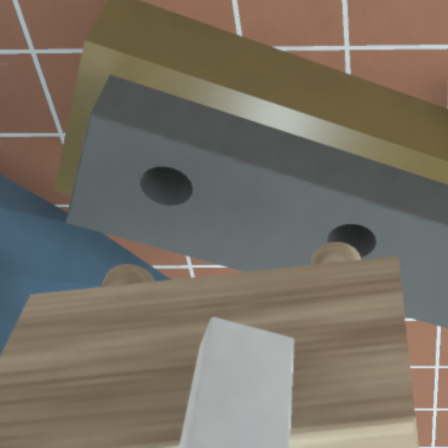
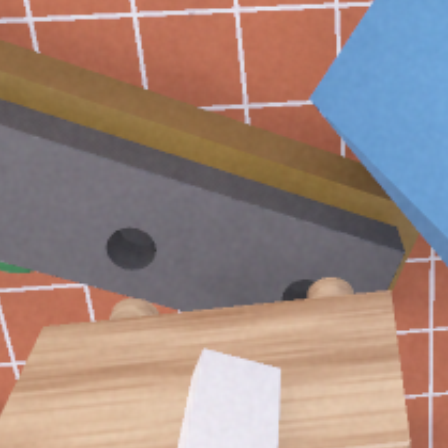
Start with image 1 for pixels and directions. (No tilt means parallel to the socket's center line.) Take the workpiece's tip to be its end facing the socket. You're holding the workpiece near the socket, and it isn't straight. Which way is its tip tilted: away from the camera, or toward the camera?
away

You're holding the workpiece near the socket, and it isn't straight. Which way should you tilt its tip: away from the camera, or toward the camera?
toward

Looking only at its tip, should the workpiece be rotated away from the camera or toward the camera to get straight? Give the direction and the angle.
Toward the camera, 8°

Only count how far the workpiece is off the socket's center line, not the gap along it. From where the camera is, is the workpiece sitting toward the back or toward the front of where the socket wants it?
back

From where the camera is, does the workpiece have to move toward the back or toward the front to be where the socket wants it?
front

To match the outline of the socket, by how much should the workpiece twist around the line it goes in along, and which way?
Clockwise, 28°.

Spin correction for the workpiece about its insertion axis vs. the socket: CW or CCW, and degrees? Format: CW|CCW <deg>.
CW 28

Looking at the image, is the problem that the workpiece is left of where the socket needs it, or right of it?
It's left of it.
